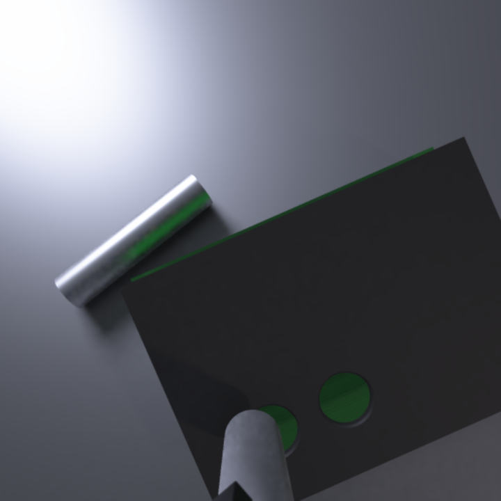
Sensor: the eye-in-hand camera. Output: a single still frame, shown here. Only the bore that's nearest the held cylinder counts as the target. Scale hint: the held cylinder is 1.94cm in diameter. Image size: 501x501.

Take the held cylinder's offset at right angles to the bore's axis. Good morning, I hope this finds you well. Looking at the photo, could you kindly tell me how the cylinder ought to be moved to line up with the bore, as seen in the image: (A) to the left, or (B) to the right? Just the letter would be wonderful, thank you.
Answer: B
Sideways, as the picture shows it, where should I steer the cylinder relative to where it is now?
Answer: Further right
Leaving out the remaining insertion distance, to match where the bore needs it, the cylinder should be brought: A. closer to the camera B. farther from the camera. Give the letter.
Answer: B
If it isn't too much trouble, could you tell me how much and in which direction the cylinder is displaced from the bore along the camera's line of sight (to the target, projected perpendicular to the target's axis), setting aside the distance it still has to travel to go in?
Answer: 3.8 mm toward the camera
